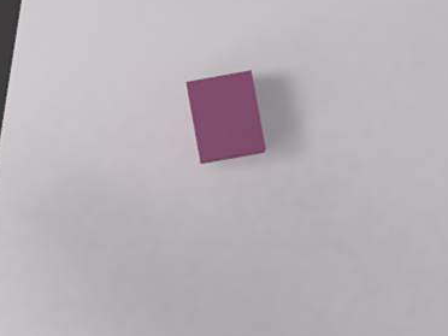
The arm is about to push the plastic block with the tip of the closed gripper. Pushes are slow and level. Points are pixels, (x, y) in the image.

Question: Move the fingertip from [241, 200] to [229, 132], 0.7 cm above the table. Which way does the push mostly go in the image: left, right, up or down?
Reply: up

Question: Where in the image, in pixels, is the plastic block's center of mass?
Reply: [225, 117]

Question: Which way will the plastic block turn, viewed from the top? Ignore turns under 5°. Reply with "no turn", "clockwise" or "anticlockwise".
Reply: no turn
